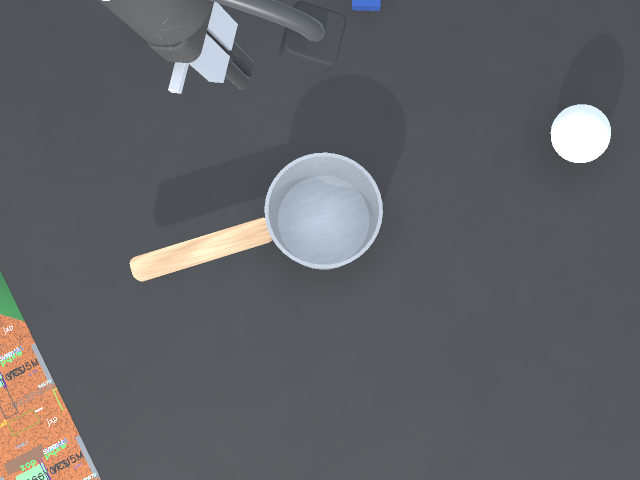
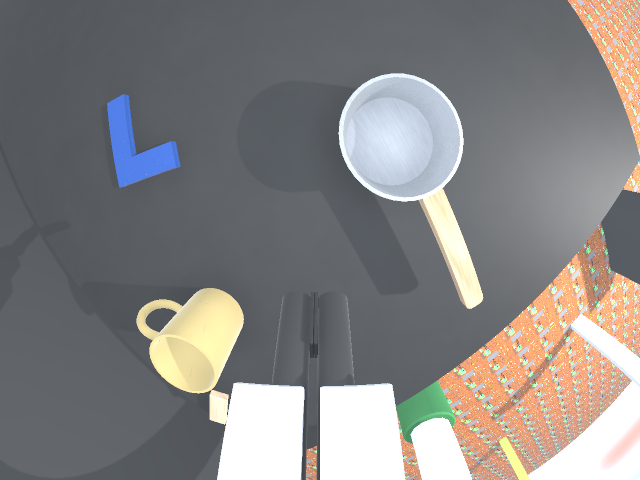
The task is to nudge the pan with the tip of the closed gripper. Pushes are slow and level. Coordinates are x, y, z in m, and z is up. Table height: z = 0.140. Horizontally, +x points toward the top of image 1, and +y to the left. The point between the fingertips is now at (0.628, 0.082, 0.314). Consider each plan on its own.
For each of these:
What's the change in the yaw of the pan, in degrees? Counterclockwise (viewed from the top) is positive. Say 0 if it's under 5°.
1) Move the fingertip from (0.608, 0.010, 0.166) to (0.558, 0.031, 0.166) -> 18
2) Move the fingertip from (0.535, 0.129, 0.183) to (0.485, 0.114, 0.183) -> 24
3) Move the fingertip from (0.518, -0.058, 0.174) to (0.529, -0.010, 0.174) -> 0
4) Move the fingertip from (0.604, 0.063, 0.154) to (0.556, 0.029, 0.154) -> -6
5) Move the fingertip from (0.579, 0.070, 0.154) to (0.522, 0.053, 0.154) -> 30
